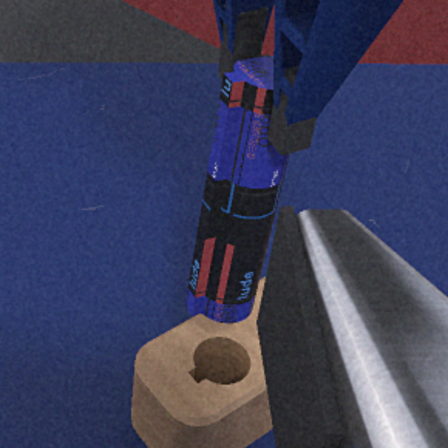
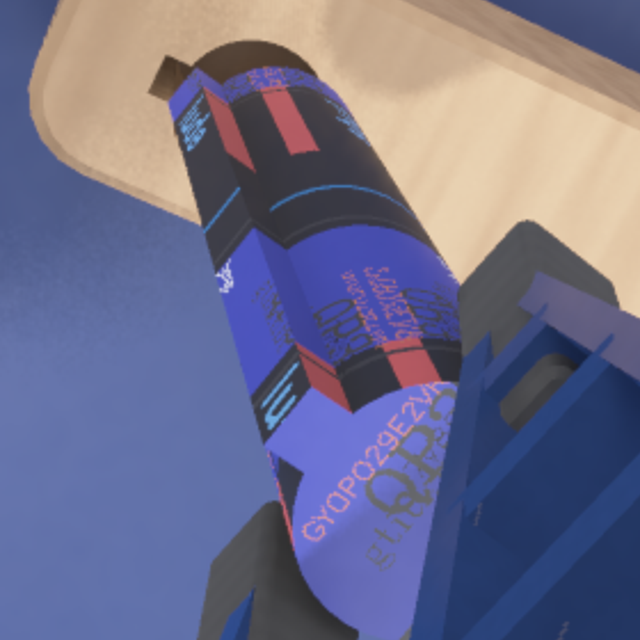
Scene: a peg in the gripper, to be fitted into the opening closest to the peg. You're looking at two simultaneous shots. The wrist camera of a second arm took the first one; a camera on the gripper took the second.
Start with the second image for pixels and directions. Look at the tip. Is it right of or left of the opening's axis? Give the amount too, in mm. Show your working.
Tip at (272, 150), opening at (251, 116)
Gap along the axis ≈ 23.9 mm
Pushed straight in, it lands at (266, 87)
Its miss has a component of 17.5 px right
Scale that way ≈ 8.89 px/mm
Offset = 17.5 / 8.89 = 2.0 mm
Answer: 2.0 mm right
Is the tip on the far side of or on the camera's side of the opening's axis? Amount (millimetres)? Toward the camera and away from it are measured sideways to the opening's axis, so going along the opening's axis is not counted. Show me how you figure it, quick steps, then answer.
The second image: tip at (272, 150), opening at (251, 116)
The first image: tip at (223, 301), opening at (222, 360)
Let g be the gap along the axis, d the offset away from the second image's camera, and s the offset to the right in the second image
s ≈ 2.0 mm
In the second image it looks 3.6 mm out along the axis: 0.28 g + 0.96 d - 0.02 s = 3.6
In the first image it looks 16.4 mm out along the axis: 0.6 g - 0.15 d + 0.78 s = 16.4
Solving: g = 23.9 mm, d = -3.2 mm
Answer: 3.2 mm to the camera's side
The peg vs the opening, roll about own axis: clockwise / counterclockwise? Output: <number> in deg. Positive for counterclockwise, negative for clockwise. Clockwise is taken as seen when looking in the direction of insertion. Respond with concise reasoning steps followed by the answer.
Across its tip, its midline runs from (219, 216) to (325, 84)
Matched to the opening, that would run from (236, 225) to (309, 74)
So it's rolled about 13° clockwise
Answer: -13
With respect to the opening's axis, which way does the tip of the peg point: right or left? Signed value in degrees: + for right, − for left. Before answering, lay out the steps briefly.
Tip at (272, 150)
50 mm back along its center line: (360, 346)
If it were straight, that would be at (293, 354)
The difference has a component of 67.5 px right
At about 13.65 px/mm, that's 67.5 / 13.65 = 4.9 mm
Its rear end leans asin(4.9 / 50) = 6° that way, so its tip points left
Answer: -6
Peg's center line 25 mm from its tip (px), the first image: (236, 236)
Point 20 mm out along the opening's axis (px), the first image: (229, 318)
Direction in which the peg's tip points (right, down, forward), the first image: [-0.07, 0.81, 0.59]
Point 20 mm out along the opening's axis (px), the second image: (254, 170)
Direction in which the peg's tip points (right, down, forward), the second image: [-0.19, -0.27, 0.94]
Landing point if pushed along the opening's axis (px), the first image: (214, 351)
